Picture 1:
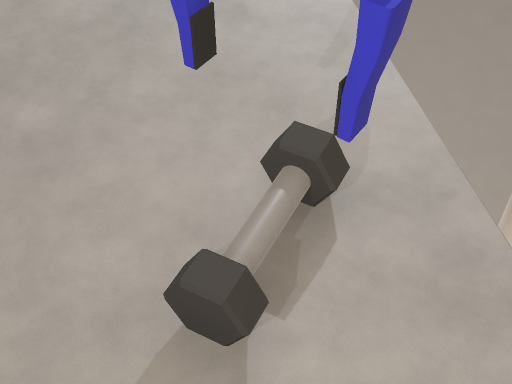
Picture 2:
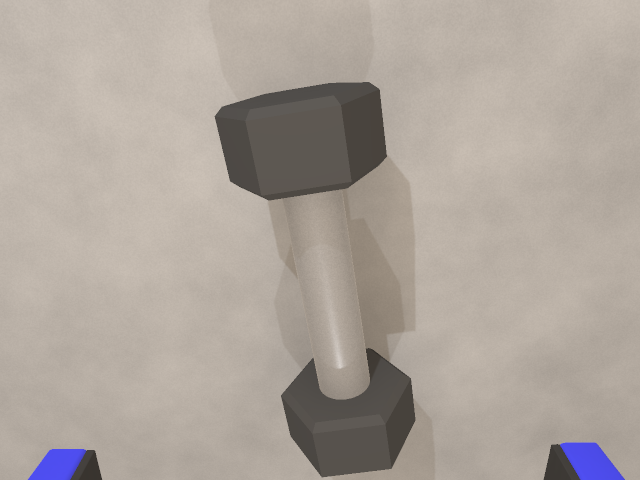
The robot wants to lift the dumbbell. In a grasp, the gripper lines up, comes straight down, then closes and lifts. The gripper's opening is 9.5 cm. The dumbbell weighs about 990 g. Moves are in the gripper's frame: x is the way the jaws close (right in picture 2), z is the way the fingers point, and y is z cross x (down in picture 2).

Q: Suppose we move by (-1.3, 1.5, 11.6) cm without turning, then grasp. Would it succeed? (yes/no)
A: yes
